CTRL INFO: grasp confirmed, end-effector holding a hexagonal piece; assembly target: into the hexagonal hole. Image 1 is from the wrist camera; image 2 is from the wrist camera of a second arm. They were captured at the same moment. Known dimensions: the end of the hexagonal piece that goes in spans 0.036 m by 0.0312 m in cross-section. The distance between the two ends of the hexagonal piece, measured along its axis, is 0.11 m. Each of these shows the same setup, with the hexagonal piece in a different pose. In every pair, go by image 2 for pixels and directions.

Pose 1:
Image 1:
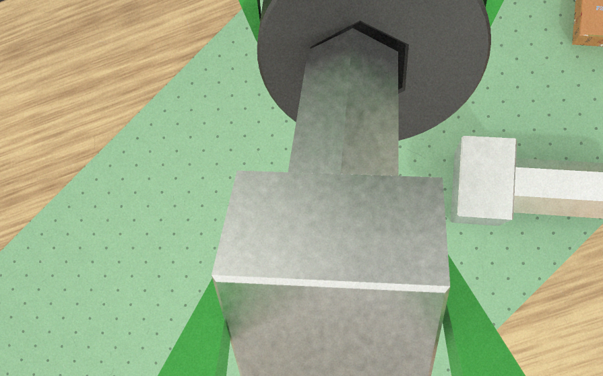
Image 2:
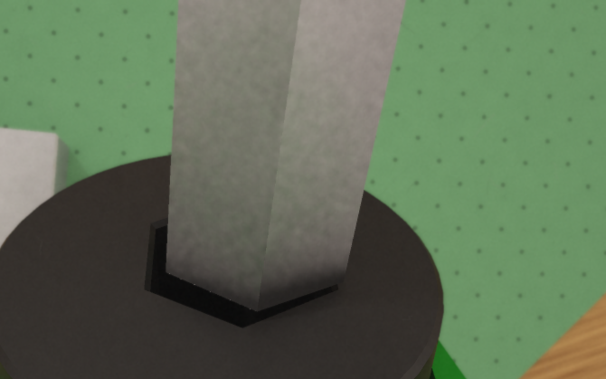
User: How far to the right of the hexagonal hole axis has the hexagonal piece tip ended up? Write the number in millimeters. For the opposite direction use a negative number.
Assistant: 2.3

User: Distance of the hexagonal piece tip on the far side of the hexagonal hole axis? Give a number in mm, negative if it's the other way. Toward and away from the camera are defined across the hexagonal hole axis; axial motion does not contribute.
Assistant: -0.4

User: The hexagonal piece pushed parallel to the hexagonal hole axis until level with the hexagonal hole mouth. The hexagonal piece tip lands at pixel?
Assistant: [252, 256]

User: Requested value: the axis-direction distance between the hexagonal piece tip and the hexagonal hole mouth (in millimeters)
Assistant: 1.3

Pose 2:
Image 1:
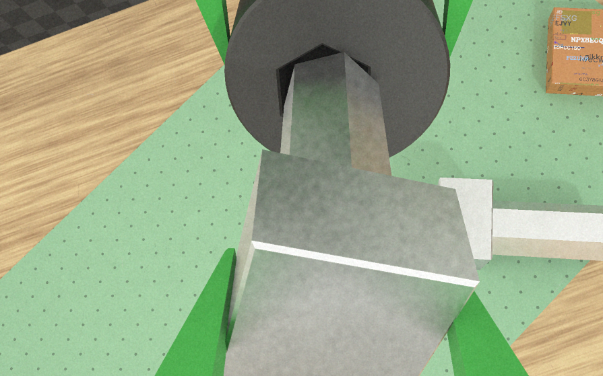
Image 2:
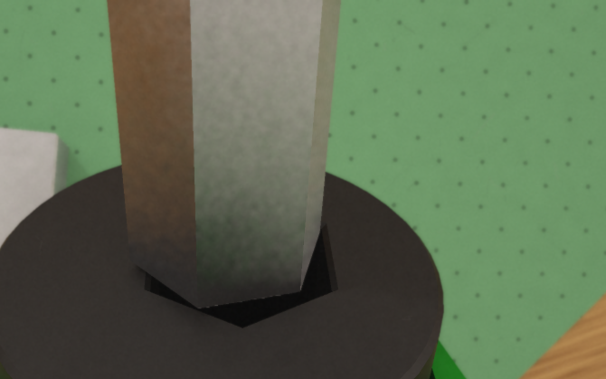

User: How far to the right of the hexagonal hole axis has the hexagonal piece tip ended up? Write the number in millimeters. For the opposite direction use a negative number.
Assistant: -2.4

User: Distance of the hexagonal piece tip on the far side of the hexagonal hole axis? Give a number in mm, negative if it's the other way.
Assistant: 0.0

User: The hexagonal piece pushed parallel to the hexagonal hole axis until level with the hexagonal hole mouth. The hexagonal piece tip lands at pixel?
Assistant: [226, 254]

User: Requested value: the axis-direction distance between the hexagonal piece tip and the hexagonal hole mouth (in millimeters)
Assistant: 0.8

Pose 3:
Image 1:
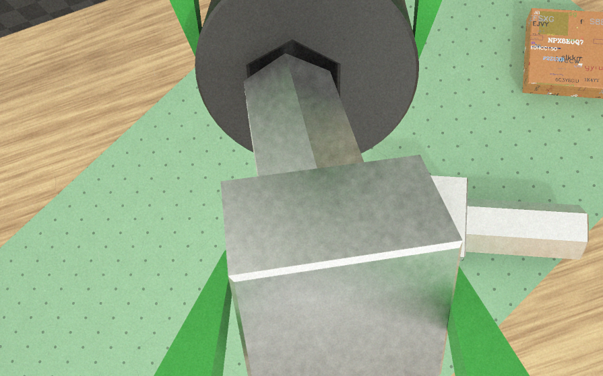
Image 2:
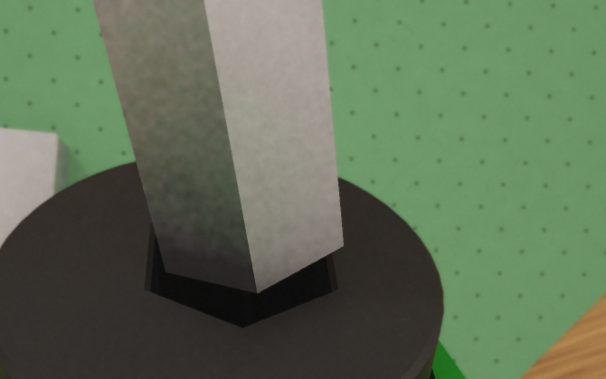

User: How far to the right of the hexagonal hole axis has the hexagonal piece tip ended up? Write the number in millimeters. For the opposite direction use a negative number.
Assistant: 2.1

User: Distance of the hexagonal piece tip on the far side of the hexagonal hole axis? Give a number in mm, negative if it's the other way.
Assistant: 0.8

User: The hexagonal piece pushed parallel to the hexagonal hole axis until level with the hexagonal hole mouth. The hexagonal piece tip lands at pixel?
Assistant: [251, 252]

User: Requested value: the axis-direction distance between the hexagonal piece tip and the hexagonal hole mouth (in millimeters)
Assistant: 4.4

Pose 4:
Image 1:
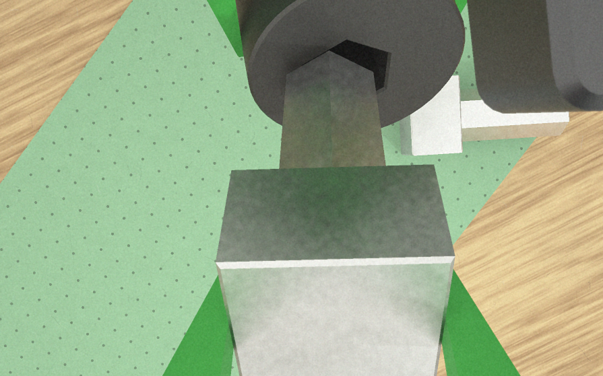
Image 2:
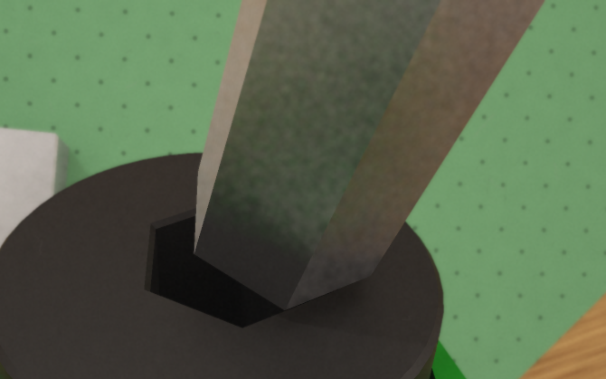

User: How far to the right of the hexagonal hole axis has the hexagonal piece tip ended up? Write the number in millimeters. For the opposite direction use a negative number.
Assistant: 7.3

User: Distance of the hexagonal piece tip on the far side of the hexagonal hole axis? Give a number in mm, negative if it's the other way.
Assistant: -0.6

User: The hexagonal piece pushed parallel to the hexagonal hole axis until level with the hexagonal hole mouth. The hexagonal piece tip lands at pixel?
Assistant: [279, 258]

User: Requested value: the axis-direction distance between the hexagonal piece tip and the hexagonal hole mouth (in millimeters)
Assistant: 7.3
